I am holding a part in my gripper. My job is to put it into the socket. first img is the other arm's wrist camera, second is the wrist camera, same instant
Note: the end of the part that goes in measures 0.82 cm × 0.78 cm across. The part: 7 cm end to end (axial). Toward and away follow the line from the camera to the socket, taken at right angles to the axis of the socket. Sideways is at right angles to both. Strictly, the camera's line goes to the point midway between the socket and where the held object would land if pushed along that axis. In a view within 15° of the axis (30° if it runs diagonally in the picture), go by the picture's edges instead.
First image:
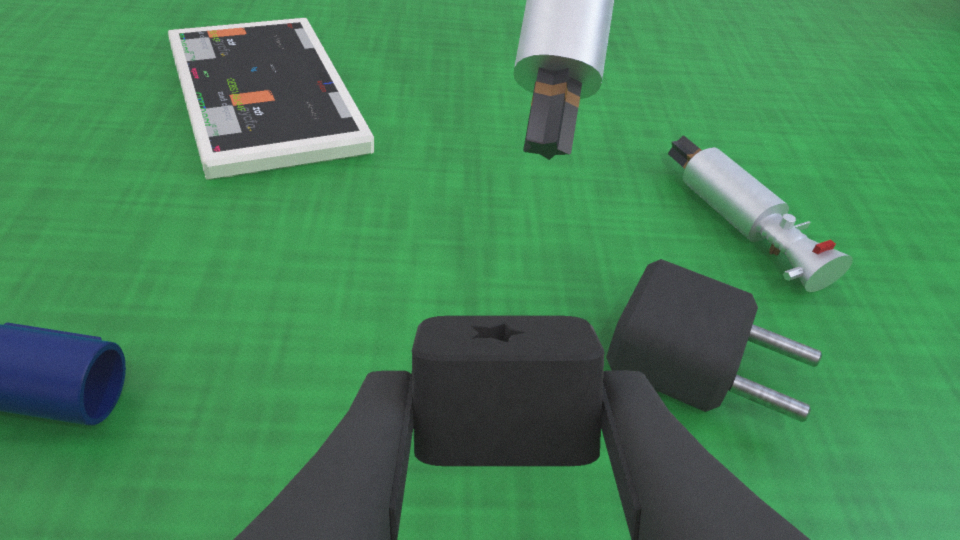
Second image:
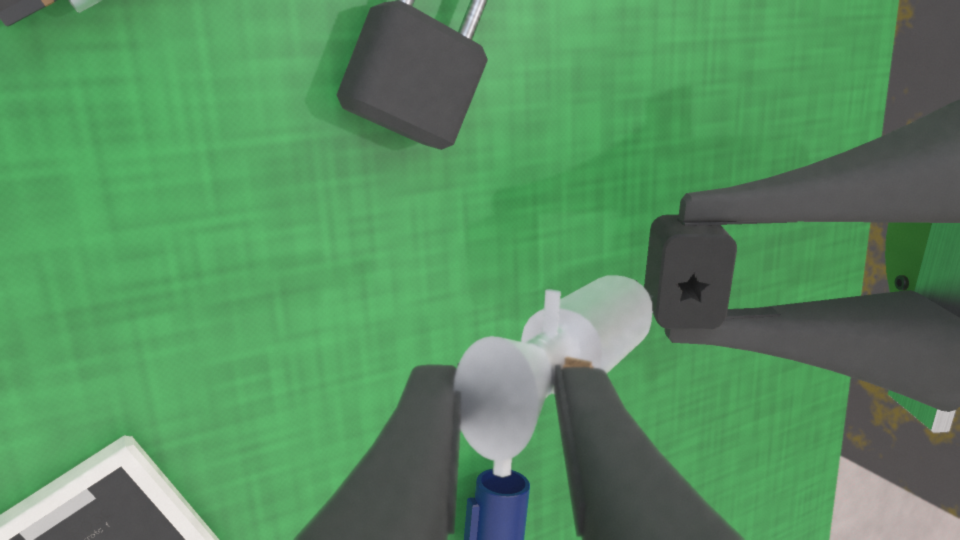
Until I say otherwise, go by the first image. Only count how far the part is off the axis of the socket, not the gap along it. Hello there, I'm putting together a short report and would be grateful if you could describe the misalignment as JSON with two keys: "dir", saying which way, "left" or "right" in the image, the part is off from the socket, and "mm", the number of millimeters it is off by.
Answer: {"dir": "right", "mm": 7.1}
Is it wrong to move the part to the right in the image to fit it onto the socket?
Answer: Yes
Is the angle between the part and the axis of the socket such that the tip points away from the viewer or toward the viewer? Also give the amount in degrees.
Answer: 28.1 degrees toward
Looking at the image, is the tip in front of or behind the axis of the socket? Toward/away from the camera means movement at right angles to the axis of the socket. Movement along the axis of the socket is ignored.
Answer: behind
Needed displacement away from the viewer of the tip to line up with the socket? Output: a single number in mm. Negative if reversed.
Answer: -20.5
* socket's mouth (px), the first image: (496, 331)
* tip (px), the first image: (545, 150)
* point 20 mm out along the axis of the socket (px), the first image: (497, 195)
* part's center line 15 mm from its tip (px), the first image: (558, 69)
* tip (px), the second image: (635, 298)
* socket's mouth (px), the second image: (692, 289)
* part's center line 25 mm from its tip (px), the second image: (598, 324)
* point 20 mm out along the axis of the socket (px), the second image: (714, 324)
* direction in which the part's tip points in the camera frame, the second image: [0.47, -0.16, 0.87]
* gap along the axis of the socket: 24.7 mm
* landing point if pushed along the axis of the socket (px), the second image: (616, 257)
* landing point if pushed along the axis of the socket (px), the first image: (542, 294)
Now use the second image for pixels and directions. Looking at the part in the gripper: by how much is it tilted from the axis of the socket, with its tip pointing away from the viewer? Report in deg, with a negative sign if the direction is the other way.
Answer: +24.0
